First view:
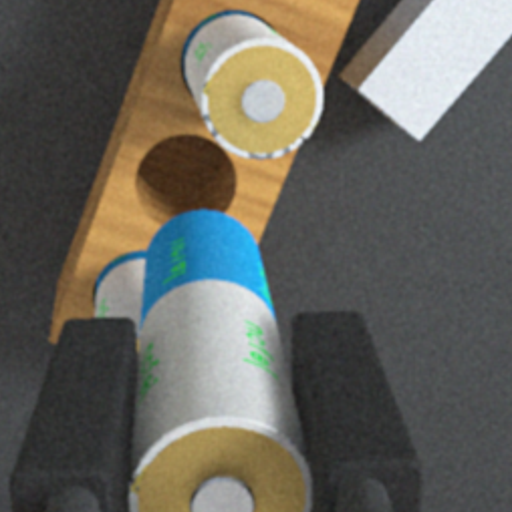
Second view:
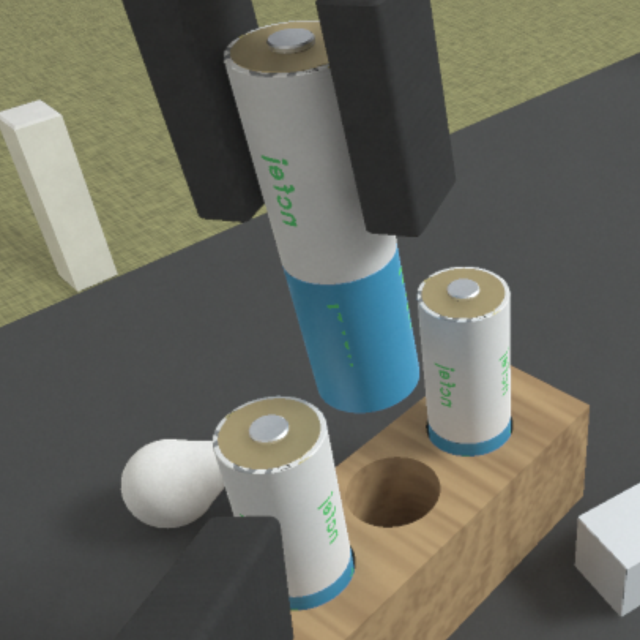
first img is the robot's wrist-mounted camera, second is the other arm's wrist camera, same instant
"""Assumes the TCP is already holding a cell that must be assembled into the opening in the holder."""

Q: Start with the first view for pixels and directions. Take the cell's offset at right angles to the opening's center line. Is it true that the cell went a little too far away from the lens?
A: Yes

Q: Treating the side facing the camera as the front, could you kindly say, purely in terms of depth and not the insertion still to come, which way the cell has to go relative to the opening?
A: Toward the front

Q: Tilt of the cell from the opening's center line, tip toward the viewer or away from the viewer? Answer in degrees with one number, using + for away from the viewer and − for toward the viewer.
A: -1

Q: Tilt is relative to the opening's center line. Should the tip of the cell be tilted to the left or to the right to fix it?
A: The tip should be tilted to the left.
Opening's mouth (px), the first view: (186, 183)
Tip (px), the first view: (202, 263)
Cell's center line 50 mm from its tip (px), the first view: (214, 406)
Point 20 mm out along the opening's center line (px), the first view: (193, 210)
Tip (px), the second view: (369, 379)
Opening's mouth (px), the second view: (393, 491)
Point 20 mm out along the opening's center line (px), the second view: (385, 431)
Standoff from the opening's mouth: 39 mm
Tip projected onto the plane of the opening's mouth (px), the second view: (386, 503)
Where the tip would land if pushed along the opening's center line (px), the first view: (186, 201)
